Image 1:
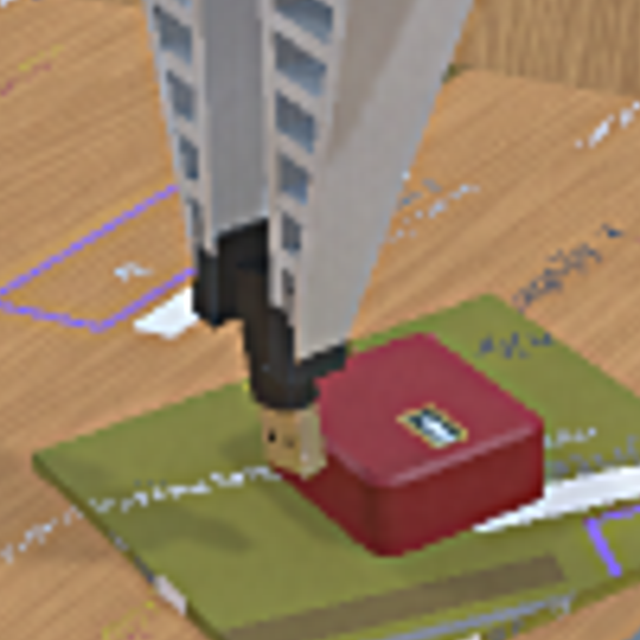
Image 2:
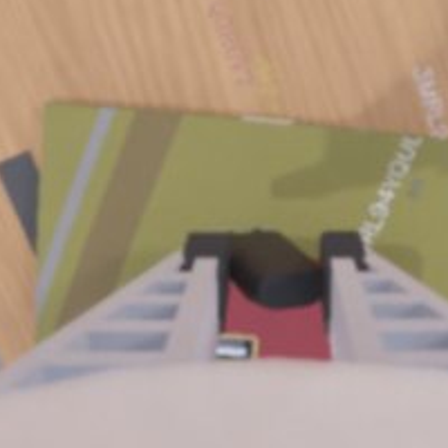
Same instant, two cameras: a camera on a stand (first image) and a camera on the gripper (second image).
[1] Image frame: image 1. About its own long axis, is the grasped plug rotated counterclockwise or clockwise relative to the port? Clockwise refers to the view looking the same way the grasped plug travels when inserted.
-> Counterclockwise
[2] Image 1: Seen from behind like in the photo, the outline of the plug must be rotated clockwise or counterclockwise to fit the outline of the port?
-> clockwise
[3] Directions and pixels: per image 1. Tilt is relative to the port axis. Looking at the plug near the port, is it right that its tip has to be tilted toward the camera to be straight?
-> No
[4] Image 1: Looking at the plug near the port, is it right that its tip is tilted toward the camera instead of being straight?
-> Yes
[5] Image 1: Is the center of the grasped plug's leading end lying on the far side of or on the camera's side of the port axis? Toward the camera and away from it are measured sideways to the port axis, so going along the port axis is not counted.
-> Camera's side
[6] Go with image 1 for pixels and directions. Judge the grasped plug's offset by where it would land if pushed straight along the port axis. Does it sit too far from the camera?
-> No.
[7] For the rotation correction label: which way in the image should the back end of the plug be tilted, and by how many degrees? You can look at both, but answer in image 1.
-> Right, 6.1°
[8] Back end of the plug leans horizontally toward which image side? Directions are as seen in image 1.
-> Left
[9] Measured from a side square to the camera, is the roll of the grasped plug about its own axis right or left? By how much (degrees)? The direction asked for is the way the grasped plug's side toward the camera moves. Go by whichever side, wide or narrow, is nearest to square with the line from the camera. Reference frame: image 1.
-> Hard to tell from this view: probably between 13.0 degrees right and 55.0 degrees right. I'd look again from closer, or from another side.
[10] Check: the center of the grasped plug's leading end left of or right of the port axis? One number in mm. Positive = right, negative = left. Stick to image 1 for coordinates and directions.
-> -23.6
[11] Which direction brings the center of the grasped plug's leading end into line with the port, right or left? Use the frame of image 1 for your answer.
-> Right
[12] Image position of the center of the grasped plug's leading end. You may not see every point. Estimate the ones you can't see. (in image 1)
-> x=297, y=465
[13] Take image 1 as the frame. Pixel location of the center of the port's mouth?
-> x=434, y=427
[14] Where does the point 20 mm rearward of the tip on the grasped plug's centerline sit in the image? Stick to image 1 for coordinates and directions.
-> x=279, y=355
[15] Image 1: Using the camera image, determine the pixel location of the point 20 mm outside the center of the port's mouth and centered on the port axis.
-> x=429, y=324
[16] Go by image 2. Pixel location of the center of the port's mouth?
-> x=223, y=348
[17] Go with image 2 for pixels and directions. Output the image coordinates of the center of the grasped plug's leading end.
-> x=236, y=235
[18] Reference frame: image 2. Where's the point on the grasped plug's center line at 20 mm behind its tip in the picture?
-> x=263, y=262
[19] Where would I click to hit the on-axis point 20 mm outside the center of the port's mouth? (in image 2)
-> x=232, y=391
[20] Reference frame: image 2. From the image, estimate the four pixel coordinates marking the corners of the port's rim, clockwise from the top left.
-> x=195, y=336, x=254, y=339, x=251, y=361, x=193, y=358
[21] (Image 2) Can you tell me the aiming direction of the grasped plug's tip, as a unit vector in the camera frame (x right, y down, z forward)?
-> [-0.28, -0.28, 0.92]
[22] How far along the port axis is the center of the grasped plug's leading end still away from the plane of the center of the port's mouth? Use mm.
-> 2.6 mm
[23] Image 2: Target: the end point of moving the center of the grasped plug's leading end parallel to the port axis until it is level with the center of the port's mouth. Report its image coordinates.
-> x=235, y=231
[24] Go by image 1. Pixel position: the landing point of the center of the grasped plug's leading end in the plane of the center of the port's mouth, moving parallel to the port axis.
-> x=297, y=478
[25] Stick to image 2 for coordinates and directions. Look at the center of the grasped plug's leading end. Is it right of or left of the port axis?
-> Right
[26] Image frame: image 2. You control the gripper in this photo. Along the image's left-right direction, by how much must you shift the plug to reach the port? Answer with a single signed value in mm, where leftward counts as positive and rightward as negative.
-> +8.6 mm
